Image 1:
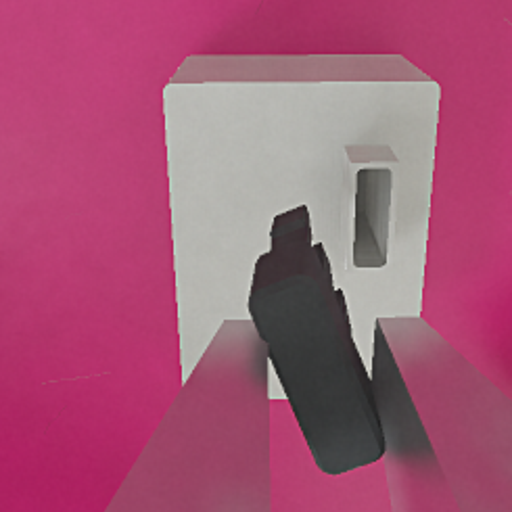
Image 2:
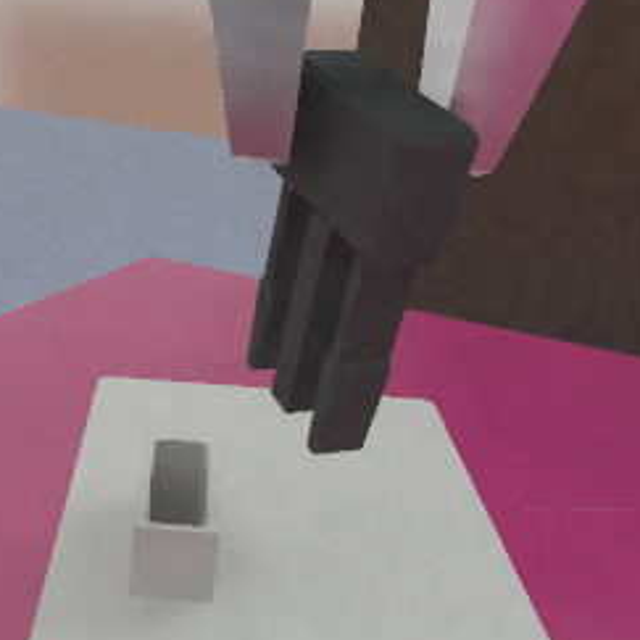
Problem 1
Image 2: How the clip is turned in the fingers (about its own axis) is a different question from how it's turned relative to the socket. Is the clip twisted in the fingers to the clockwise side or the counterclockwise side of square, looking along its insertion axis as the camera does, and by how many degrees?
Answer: the counterclockwise side, 22 degrees
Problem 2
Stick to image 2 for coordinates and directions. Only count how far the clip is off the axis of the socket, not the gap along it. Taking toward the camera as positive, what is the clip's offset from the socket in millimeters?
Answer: -3.7 mm
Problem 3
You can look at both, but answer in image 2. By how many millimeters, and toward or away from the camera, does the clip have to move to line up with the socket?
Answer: 3.7 mm toward the camera.
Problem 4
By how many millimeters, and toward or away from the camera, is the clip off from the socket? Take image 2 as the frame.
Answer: 3.7 mm away from the camera.
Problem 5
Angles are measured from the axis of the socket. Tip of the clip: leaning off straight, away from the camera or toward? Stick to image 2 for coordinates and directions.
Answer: Away
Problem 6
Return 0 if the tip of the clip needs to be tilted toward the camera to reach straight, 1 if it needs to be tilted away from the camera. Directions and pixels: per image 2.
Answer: 0
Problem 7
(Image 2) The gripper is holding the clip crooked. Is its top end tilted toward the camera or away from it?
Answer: toward
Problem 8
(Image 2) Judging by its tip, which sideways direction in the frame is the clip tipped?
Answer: Left
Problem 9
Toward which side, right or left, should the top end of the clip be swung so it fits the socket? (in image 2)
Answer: left
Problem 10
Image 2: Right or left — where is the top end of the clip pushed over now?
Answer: It is pushed over to the right.
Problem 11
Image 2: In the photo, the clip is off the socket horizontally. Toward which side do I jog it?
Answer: The left side
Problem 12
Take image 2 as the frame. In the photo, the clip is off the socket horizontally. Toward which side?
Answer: The right side
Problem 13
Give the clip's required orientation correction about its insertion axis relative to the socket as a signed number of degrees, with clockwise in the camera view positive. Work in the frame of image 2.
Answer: 23°
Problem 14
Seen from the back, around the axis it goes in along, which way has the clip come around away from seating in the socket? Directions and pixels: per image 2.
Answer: Counterclockwise
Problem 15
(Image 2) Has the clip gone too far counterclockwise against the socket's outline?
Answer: Yes
